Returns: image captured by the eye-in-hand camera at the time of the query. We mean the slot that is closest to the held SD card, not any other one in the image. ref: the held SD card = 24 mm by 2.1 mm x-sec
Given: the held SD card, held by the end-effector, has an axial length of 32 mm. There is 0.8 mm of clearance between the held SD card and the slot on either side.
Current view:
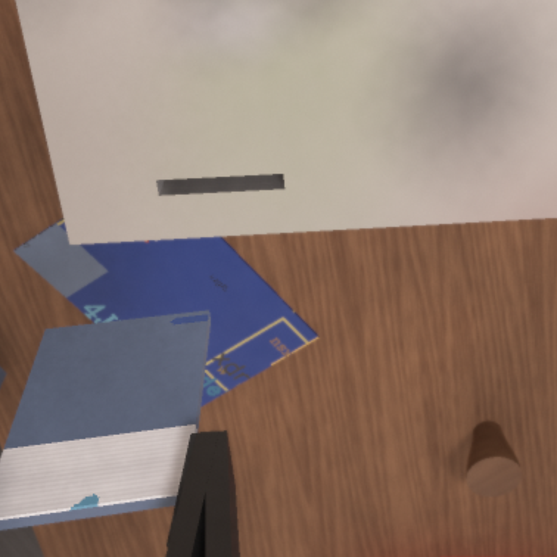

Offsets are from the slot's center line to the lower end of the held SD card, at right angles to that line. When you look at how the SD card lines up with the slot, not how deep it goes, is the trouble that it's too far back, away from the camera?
No
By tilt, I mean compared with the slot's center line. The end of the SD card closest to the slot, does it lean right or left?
It leans left.
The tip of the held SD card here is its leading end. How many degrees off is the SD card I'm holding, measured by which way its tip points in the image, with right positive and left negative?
-4°
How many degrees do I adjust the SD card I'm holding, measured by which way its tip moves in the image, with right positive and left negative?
4°
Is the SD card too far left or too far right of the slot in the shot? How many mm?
Left, 8 mm
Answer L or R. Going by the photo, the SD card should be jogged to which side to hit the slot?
R
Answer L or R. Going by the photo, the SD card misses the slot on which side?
L
